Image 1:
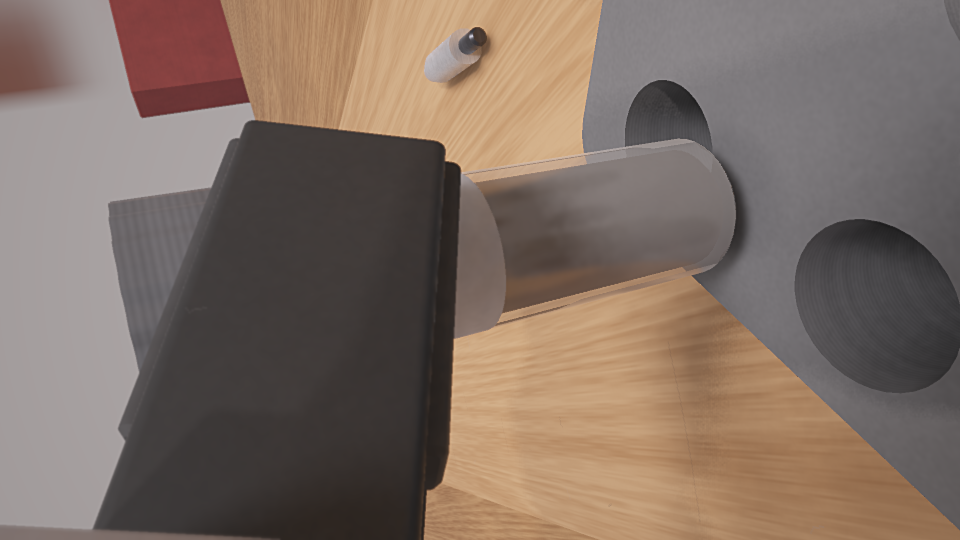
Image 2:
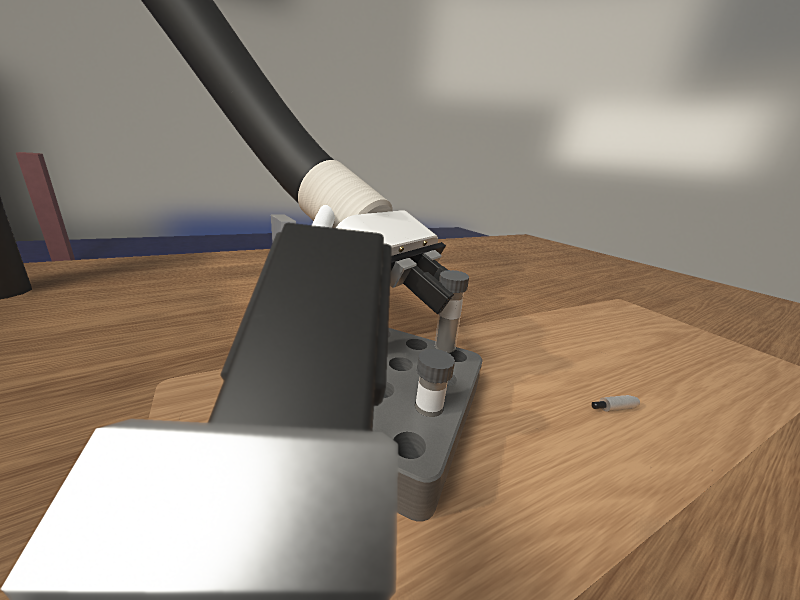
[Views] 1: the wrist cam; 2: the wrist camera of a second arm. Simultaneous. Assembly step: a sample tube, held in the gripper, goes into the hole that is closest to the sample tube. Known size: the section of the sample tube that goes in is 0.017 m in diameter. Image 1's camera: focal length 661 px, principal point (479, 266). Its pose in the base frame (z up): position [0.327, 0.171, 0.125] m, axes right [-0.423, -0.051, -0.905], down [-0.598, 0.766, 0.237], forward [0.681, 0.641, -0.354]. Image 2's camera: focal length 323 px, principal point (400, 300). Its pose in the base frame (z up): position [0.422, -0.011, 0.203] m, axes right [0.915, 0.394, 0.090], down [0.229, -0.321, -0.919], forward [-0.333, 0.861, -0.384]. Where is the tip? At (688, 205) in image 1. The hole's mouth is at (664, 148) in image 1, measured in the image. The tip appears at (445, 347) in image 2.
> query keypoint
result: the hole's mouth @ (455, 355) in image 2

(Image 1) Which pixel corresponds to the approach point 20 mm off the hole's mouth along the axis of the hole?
(536, 176)

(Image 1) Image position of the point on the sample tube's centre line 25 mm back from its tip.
(516, 242)

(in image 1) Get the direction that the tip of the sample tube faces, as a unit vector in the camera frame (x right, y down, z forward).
[0.89, -0.20, 0.41]

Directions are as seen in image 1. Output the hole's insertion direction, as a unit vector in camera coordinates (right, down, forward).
[0.90, -0.24, 0.35]

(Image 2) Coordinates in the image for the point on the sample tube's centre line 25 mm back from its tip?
(448, 320)

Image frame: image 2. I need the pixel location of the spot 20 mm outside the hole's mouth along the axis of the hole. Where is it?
(459, 333)

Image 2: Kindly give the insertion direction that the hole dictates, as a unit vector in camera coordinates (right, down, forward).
[-0.09, 0.92, 0.38]

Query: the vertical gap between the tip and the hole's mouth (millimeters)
3

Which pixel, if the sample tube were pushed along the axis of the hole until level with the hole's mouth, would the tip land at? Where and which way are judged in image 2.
(444, 350)

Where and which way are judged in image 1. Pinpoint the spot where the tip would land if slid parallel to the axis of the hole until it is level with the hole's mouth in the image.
(708, 200)

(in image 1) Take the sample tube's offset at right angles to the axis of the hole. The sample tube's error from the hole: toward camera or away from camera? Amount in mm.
Toward camera, 6 mm.

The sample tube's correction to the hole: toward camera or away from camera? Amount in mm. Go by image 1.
Away from camera, 6 mm.

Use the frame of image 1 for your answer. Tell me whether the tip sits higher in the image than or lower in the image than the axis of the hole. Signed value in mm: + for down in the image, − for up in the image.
8

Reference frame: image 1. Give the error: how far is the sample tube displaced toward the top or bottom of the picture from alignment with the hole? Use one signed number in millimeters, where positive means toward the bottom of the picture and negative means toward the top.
+8 mm

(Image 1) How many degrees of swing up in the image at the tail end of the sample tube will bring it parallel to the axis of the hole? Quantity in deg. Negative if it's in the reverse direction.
-2.2

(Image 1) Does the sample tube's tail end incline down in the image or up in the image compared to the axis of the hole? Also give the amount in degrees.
2.2° up

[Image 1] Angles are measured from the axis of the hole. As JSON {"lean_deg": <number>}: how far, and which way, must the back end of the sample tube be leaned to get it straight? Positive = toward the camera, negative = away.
{"lean_deg": -3.0}

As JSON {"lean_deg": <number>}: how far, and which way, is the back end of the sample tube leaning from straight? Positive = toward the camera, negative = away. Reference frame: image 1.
{"lean_deg": 3.0}

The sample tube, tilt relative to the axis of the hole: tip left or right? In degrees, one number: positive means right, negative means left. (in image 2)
1.6
